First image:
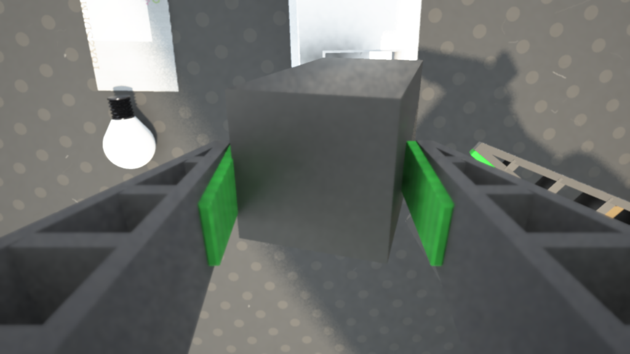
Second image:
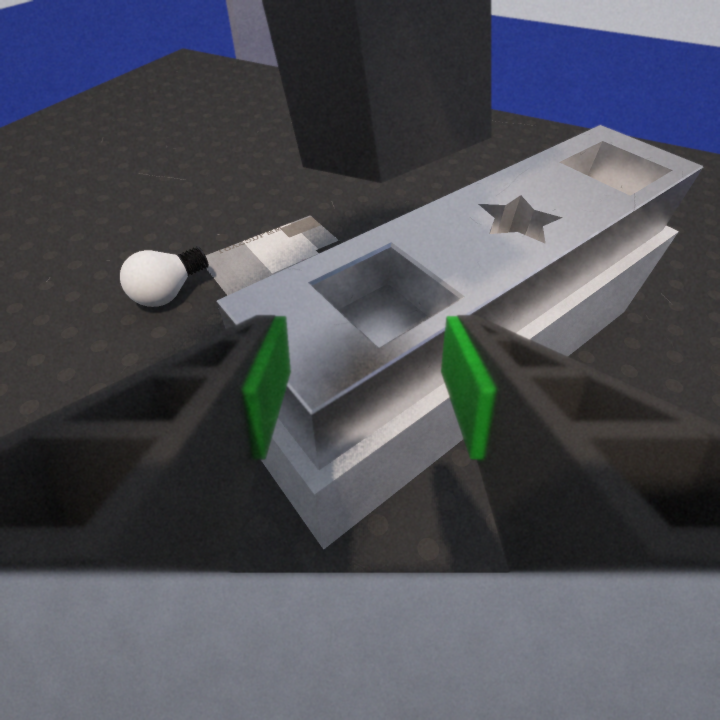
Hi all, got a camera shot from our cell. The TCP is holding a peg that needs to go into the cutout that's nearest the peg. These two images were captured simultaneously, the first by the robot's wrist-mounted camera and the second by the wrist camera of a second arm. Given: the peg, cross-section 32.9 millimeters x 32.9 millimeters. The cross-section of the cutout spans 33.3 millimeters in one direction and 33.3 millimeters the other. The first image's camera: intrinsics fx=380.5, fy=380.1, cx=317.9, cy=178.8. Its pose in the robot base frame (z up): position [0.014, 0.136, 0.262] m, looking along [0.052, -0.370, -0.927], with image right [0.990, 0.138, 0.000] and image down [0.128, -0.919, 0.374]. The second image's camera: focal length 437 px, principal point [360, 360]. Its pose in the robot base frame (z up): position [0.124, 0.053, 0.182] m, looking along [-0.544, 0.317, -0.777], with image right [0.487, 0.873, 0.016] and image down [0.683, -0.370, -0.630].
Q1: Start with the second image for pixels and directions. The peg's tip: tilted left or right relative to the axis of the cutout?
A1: right
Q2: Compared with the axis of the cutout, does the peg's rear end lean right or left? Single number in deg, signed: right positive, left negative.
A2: -12
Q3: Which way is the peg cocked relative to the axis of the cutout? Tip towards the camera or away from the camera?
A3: towards
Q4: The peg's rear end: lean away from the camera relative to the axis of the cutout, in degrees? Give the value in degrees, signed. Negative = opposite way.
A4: 12
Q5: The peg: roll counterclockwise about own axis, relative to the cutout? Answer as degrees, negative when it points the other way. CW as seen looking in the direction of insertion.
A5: -1
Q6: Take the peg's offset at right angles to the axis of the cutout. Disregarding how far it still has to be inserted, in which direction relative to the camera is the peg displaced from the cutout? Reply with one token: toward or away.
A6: away
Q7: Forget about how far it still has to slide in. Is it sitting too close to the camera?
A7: No
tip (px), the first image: [368, 108]
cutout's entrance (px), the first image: [362, 91]
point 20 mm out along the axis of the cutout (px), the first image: [368, 99]
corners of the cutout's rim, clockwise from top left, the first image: [325, 53], [402, 51], [397, 126], [326, 128]
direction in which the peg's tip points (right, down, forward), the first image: [0.30, -0.37, 0.88]
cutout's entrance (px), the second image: [385, 289]
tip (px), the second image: [392, 153]
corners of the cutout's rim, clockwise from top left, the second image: [312, 282], [391, 244], [460, 296], [379, 345]
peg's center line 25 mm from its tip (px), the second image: [376, 26]
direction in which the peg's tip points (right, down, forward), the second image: [0.18, 0.78, 0.60]
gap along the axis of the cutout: 42.1 mm
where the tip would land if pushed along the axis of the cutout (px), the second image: [382, 284]
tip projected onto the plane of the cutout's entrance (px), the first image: [357, 89]
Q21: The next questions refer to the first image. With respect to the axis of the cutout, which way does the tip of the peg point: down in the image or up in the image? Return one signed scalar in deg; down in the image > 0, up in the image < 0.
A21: -1
